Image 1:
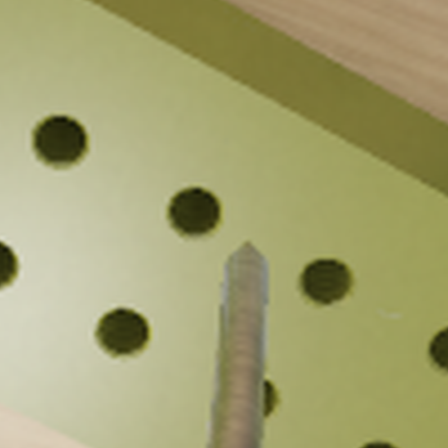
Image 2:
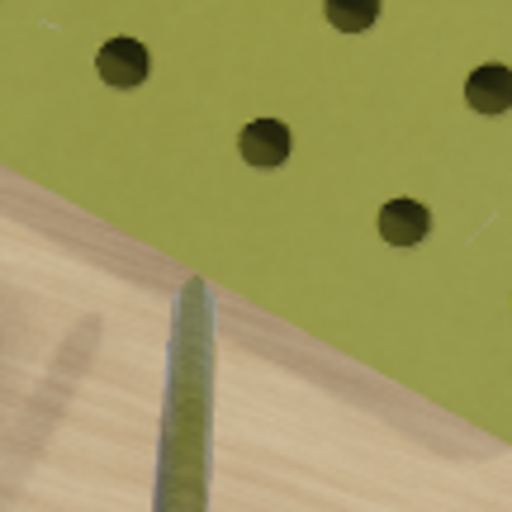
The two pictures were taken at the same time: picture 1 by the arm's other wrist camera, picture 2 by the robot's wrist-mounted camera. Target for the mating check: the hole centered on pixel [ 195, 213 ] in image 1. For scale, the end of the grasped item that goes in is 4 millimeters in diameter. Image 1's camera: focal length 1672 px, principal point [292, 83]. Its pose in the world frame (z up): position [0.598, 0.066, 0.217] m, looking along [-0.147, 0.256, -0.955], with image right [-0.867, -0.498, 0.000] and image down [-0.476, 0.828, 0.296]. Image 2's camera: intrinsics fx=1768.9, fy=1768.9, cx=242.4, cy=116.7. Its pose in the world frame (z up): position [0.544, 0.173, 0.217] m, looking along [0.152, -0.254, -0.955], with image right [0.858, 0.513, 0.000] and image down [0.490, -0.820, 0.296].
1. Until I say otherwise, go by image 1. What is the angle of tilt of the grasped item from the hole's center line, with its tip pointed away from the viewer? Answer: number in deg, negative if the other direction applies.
0
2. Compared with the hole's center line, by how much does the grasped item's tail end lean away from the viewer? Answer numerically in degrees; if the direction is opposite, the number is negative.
0
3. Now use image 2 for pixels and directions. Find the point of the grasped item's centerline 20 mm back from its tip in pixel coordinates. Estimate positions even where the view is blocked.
[189, 377]
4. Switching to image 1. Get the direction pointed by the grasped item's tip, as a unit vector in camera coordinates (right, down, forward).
[0.00, -0.30, 0.96]
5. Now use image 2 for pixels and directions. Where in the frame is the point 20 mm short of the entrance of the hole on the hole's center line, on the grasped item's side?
[267, 216]
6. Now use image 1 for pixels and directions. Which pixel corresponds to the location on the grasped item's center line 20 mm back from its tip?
[242, 338]
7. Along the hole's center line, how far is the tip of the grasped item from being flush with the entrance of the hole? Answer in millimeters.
21.2 mm
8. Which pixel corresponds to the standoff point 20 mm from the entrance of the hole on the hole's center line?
[183, 291]
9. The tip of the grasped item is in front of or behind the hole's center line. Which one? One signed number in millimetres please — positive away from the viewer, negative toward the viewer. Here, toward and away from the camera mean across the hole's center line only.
-6.1
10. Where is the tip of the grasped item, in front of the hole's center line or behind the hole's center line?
In front
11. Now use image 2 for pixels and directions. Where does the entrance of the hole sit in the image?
[265, 145]
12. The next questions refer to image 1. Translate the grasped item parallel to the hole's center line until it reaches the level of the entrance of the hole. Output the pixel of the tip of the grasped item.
[253, 165]
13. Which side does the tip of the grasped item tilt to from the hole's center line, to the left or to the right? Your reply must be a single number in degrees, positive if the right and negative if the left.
0
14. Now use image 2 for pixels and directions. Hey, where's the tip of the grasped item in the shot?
[196, 278]
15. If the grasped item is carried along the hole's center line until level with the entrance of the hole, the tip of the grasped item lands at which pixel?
[201, 196]
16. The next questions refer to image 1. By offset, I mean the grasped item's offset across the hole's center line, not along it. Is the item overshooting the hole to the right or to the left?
right
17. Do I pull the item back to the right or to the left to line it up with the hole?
left
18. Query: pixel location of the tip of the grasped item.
[248, 243]
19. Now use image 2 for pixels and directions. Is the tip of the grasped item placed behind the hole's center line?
Yes
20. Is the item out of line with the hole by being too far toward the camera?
No
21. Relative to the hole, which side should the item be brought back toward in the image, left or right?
Right
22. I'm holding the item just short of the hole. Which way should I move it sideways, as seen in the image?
Right.
